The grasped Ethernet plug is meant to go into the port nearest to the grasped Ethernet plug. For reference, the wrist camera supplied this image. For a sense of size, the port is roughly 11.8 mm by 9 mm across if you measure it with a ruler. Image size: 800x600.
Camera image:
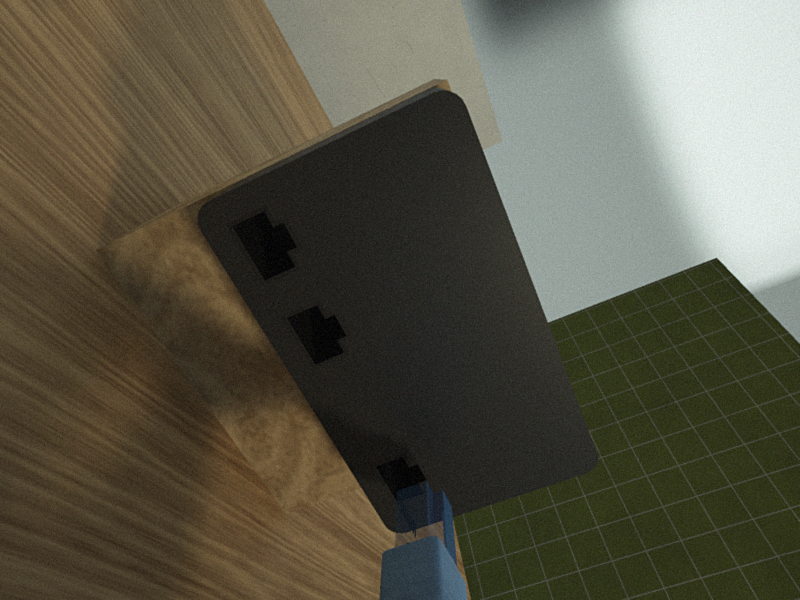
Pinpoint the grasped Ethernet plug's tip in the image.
(422, 505)
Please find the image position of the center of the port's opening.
(400, 479)
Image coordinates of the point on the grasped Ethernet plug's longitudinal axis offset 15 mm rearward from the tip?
(424, 567)
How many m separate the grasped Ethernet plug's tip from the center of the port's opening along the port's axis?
0.0107 m
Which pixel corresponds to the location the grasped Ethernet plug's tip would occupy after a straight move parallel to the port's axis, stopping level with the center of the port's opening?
(421, 469)
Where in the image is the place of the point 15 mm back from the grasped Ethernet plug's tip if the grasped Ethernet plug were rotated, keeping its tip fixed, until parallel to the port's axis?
(425, 567)
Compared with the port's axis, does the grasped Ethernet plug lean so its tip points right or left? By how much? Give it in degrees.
right, 0.9°
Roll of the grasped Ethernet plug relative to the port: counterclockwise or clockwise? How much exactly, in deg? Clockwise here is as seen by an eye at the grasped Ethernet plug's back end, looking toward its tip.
0.0°
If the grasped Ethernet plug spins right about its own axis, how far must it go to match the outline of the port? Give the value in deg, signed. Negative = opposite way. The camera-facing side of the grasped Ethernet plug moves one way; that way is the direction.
0.0
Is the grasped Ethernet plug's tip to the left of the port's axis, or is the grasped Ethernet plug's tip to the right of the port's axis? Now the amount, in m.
right, 0.0049 m
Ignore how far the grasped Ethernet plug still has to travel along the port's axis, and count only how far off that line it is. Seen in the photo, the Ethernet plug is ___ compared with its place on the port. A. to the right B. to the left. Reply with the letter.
A
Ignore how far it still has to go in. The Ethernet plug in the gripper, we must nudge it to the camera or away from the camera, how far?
Away from the camera, 3.0 mm.
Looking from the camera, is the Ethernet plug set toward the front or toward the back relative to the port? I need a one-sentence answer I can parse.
It is set toward the front.
